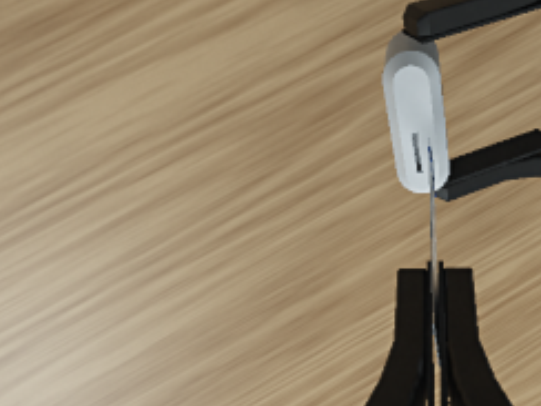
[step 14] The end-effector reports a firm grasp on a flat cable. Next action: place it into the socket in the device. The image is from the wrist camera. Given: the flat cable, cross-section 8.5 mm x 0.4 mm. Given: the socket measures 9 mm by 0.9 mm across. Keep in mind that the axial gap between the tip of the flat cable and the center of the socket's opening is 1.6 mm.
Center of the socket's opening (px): (416, 153)
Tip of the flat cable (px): (431, 155)
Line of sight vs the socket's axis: 26 degrees
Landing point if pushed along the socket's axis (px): (431, 152)
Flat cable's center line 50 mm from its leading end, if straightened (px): (434, 305)

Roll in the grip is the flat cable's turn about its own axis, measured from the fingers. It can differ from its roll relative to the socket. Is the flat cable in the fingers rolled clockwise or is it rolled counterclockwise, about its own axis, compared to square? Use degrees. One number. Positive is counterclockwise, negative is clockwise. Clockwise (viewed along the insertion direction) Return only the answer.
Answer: 5

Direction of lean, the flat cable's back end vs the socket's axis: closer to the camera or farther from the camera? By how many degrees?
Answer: 0 degrees
